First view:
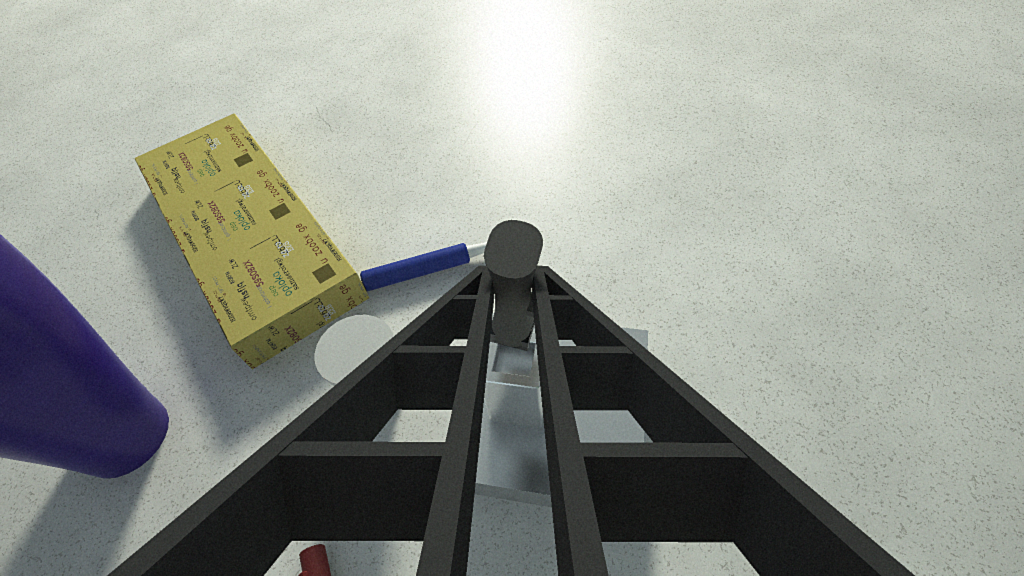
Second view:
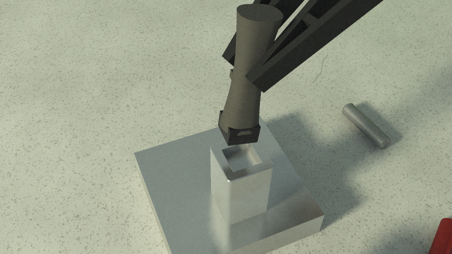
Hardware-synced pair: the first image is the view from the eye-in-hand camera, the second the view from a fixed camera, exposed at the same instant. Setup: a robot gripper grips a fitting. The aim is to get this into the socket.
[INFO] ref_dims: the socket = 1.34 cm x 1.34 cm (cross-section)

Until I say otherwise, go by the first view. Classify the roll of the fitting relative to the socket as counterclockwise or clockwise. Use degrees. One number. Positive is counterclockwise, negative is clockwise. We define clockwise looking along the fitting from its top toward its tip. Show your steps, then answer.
Across its tip, its midline runs from [495, 324] to [531, 333]
Matched to the socket, that would run from [495, 326] to [531, 332]
So it's rolled about 5° clockwise
So: -5
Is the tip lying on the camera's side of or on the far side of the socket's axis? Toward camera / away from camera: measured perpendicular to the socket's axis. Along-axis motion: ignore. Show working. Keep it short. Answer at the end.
The first view: tip at [513, 329], socket at [514, 356]
The second view: tip at [237, 134], socket at [241, 155]
Let g be the gap along the axis, d the offset away from the first view's camera, and s the offset to the right in the first view
s ≈ 1.1 mm
In the first view it looks 9.1 mm out along the axis: 0.48 g + 0.88 d - 0.01 s = 9.1
In the second view it looks 8.8 mm out along the axis: 0.62 g - 0.55 d + 0.56 s = 8.8
Solving: g = 15.1 mm, d = 2.1 mm
So: far side
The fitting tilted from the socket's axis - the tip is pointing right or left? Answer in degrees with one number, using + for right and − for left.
-3
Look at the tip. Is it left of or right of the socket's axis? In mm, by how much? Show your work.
Tip at [513, 329], socket at [514, 356]
Gap along the axis ≈ 15.0 mm
Pushed straight in, it lands at [516, 350]
Its miss has a component of 3.1 px right
Scale that way ≈ 2.79 px/mm
Offset = 3.1 / 2.79 = 1.1 mm
So: 1.1 mm right
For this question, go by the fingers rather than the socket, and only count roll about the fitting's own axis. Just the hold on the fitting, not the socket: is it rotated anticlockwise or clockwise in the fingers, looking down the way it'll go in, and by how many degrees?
Clockwise, 15°
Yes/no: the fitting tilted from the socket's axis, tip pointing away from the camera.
yes
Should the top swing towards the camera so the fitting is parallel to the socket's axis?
no
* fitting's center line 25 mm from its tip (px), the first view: [513, 298]
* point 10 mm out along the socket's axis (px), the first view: [511, 342]
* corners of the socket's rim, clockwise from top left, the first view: [499, 338], [535, 342], [529, 375], [491, 370]
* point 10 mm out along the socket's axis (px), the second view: [242, 141]
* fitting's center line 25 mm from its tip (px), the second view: [246, 85]
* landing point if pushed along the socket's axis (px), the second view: [236, 156]
